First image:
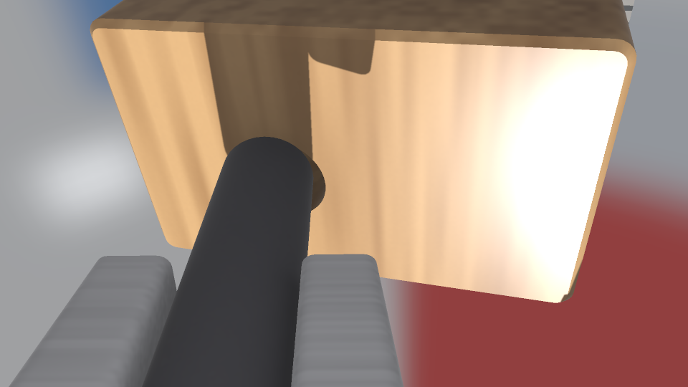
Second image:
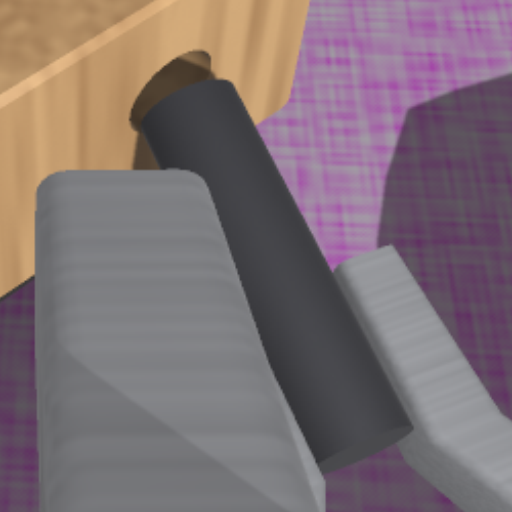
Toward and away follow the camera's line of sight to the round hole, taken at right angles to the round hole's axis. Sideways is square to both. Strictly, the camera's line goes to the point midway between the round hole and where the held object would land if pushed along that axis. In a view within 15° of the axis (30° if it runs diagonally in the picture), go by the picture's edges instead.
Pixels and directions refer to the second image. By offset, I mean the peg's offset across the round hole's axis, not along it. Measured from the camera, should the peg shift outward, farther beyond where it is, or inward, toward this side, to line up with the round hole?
Inward

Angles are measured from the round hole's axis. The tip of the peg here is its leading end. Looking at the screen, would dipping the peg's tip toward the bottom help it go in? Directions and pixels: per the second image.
Yes
